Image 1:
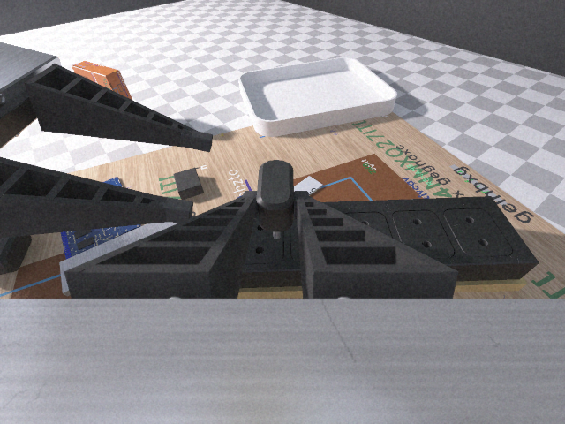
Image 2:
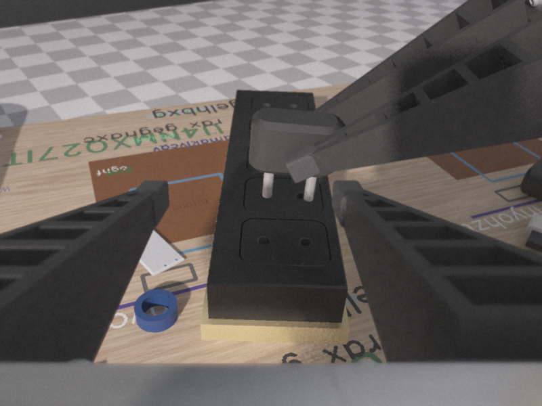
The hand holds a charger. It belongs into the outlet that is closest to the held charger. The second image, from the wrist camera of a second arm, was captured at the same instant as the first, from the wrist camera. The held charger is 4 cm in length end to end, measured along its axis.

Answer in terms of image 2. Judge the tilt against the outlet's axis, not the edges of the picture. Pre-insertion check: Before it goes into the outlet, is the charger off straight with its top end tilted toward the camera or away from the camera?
Its top end is tilted 2° away from the camera.

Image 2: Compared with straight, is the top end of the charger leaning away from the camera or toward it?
Away

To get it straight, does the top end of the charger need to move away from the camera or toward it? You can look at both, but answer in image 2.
Toward

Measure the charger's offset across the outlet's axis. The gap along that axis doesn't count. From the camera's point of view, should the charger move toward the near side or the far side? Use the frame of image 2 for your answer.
Toward the near side.

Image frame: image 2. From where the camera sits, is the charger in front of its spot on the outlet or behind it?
behind

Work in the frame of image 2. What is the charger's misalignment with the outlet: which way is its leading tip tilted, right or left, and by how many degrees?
Left, 2 degrees

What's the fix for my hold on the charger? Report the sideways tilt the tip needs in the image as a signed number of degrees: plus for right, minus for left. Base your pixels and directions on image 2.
2°

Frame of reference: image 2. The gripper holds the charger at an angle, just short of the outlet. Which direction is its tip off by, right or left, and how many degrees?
Left, 2 degrees
